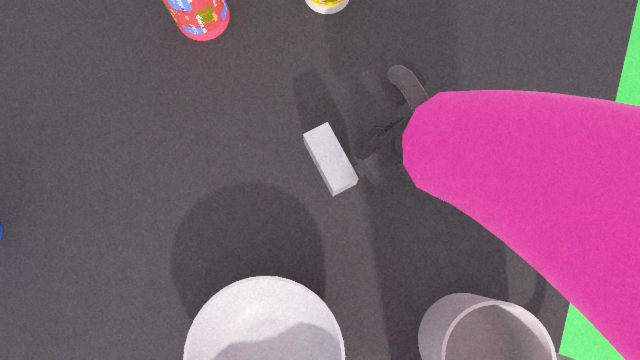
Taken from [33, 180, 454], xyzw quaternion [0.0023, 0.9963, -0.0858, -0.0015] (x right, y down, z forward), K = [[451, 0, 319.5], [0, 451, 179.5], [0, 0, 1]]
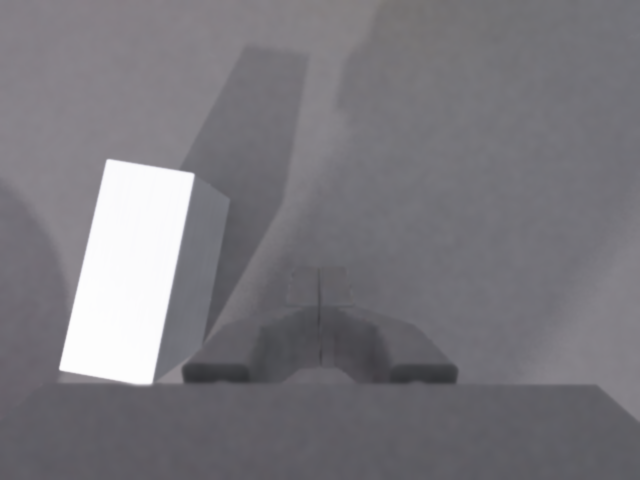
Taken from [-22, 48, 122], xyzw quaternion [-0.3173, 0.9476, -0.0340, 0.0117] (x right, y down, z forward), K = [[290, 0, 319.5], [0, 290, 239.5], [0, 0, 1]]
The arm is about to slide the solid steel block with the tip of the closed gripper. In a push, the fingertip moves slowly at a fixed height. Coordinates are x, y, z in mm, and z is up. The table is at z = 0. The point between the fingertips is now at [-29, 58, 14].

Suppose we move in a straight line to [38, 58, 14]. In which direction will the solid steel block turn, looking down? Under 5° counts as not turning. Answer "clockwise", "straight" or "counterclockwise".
counterclockwise
